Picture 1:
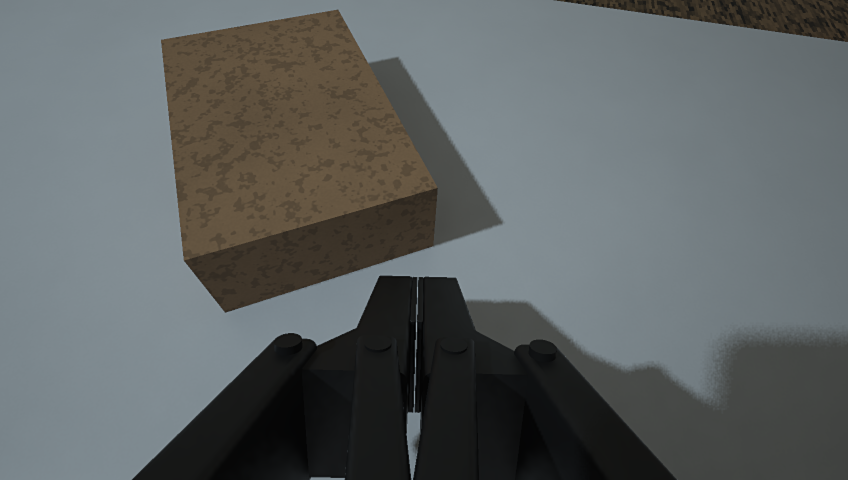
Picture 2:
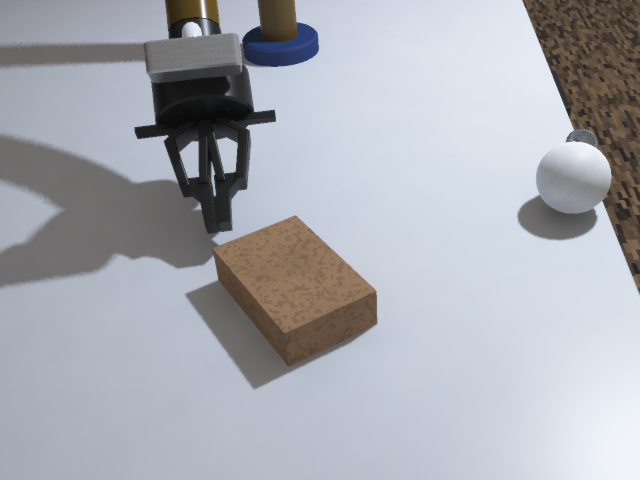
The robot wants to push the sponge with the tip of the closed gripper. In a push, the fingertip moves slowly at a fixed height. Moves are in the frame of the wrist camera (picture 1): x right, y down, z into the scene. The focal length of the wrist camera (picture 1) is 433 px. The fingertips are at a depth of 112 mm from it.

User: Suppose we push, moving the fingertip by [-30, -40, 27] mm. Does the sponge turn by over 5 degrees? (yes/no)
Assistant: no
